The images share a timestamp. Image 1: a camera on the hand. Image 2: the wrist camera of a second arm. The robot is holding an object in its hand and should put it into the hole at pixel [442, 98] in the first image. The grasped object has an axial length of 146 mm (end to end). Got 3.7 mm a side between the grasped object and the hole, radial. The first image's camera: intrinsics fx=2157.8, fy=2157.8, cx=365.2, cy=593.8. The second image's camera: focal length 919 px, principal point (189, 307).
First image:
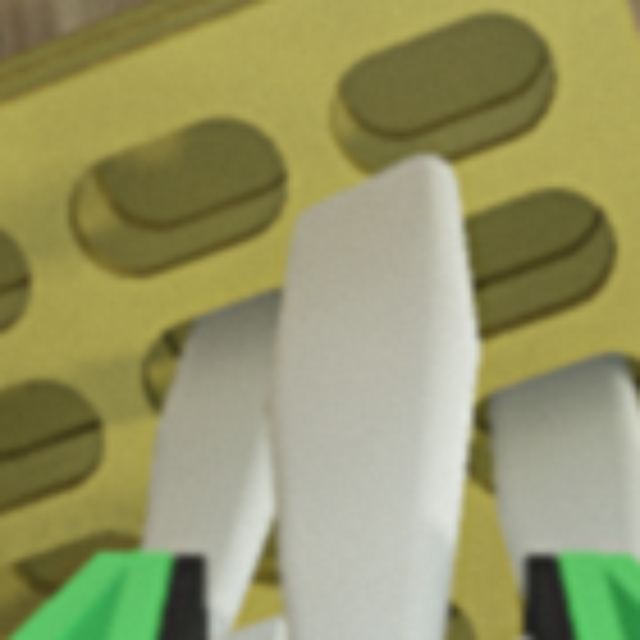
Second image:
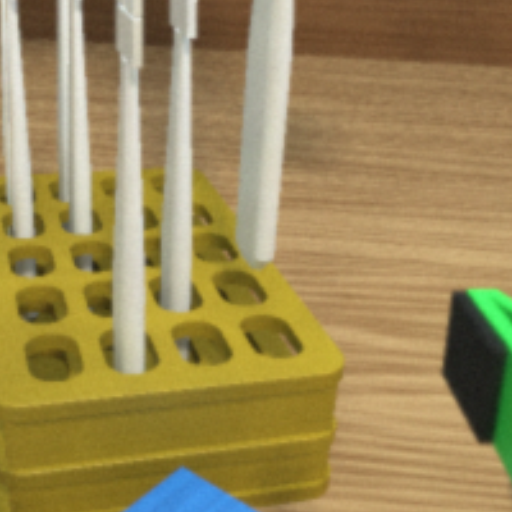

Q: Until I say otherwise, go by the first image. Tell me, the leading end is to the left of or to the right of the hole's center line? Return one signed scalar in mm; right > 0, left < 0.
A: -6.5
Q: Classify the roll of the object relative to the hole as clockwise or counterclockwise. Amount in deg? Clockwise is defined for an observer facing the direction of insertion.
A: 5 degrees counterclockwise
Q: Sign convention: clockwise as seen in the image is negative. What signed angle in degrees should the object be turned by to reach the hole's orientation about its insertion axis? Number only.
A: -5
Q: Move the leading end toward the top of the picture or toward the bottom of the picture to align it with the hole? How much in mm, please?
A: 6.2 mm up
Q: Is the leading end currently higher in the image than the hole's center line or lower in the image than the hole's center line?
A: Lower
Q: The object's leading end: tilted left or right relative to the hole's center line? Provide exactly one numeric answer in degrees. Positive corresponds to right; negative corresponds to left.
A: -1
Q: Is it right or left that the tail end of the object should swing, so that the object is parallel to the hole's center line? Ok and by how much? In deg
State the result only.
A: 1 degree left
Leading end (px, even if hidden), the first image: (374, 201)
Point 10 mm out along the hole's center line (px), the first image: (442, 119)
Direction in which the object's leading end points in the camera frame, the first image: [0.01, -0.41, 0.91]
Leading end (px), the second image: (253, 261)
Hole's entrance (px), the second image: (270, 335)
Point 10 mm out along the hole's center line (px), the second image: (273, 301)
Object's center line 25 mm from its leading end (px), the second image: (260, 170)
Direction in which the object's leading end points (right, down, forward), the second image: [-0.04, 0.88, 0.48]
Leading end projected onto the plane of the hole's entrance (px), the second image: (249, 322)
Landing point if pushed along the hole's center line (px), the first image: (378, 158)
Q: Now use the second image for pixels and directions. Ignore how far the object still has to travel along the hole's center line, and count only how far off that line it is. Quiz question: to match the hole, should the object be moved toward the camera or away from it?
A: Toward it
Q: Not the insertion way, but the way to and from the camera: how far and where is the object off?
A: 6.6 mm too far from the camera
